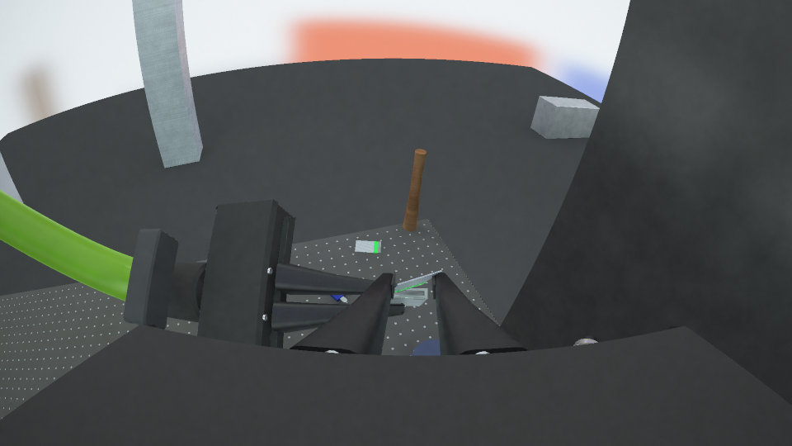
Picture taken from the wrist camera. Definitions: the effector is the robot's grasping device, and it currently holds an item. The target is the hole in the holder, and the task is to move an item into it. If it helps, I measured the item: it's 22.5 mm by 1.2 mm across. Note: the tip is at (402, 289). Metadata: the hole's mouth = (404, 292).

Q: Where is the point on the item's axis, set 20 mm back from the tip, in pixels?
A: (411, 283)

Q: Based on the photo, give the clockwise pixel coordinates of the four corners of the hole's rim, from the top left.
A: (384, 290), (424, 291), (424, 295), (384, 294)

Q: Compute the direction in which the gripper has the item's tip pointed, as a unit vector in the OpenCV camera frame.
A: [-0.22, 0.36, 0.91]

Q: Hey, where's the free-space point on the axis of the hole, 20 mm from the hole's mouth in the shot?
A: (407, 286)

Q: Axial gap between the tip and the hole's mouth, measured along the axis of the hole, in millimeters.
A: Hard to tell from nearly end-on: about 0 to 18 mm. A side view would settle it.

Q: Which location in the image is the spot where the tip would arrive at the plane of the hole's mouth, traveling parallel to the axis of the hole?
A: (401, 292)

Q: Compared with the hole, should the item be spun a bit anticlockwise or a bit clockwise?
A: clockwise

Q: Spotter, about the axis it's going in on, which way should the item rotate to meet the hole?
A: Clockwise

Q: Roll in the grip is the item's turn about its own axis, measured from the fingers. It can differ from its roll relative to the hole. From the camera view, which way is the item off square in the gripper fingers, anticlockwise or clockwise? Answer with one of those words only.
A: anticlockwise

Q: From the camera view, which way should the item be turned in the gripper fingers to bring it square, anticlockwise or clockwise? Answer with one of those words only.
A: clockwise

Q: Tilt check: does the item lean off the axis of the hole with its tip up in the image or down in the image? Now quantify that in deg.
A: up, 0.6 degrees

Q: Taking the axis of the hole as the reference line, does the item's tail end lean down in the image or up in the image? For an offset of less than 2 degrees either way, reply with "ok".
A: ok

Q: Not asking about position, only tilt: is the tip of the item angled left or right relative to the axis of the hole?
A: left

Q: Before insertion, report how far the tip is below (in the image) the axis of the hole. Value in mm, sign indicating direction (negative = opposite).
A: 0.0
